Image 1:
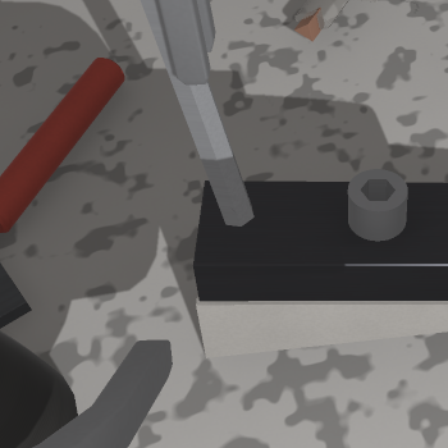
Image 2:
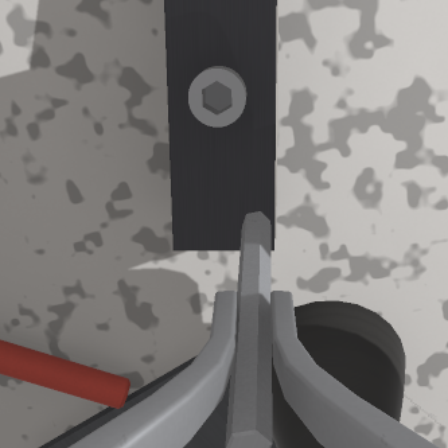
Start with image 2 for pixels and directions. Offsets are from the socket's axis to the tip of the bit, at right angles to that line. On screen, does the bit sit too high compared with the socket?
No

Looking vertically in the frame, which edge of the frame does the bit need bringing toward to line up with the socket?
The top edge

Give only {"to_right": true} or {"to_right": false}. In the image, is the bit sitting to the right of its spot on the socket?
{"to_right": true}

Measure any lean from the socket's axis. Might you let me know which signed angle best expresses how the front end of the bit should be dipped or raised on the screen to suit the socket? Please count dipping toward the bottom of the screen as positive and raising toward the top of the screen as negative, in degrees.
+9°

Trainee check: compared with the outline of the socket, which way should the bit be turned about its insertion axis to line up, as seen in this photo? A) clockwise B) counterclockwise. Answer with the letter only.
B

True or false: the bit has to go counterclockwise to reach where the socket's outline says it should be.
True.

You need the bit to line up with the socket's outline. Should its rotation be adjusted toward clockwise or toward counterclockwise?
It should be adjusted toward counterclockwise.
